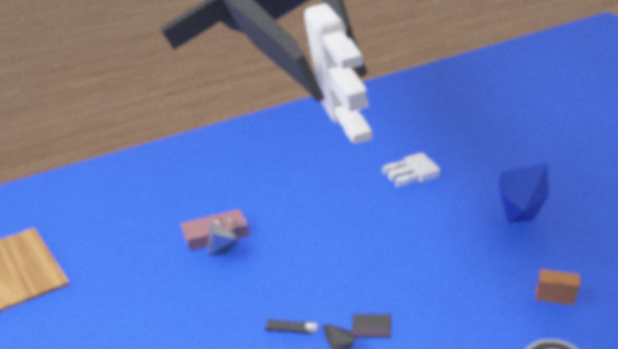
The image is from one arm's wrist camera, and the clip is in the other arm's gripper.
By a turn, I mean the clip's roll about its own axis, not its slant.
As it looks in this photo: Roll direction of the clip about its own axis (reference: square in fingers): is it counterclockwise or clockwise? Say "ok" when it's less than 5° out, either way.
clockwise
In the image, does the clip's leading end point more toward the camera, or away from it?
toward
